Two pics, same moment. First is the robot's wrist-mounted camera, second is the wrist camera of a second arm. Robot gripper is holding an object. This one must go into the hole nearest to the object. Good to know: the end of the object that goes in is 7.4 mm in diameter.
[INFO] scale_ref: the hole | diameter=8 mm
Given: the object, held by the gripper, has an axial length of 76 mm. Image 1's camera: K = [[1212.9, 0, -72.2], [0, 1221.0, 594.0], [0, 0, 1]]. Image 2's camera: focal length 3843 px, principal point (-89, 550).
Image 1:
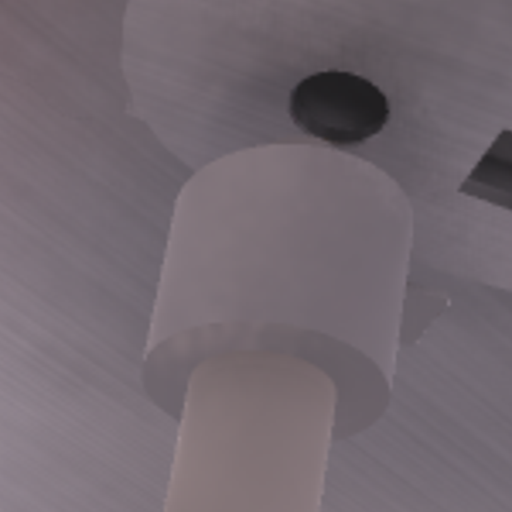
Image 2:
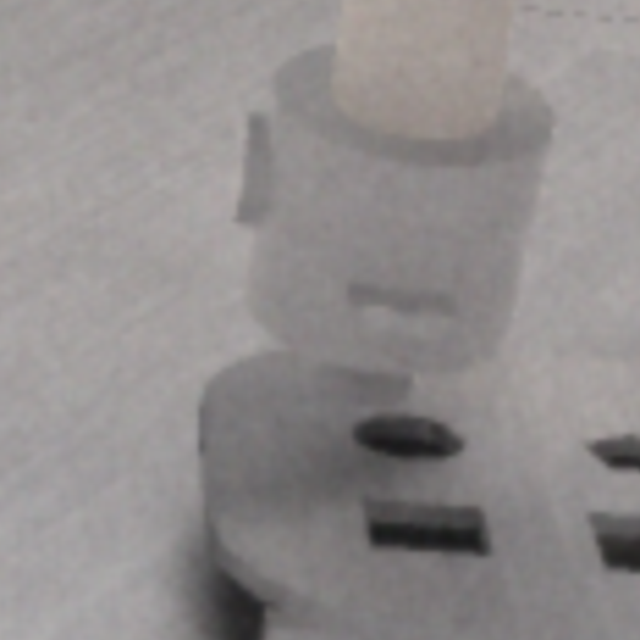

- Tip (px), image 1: (300, 163)
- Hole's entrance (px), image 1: (338, 110)
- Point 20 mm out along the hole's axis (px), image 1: (265, 307)
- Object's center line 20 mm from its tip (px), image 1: (265, 366)
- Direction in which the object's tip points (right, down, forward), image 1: [0.23, -0.92, 0.30]
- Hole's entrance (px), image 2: (407, 436)
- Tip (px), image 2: (364, 382)
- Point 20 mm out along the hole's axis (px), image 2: (441, 168)
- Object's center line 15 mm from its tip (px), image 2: (397, 194)
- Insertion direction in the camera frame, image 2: [-0.07, 0.92, 0.40]
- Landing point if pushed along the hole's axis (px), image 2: (359, 427)
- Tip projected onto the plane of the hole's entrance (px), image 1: (312, 131)
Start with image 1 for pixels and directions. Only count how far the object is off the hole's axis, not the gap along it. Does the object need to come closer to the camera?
Yes.
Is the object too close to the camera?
No.
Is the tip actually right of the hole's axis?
No
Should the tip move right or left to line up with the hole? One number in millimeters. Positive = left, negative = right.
-1
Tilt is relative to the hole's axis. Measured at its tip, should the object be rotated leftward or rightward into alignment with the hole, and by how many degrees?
Rightward, 9°
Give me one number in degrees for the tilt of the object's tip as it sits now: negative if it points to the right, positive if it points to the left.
+9°
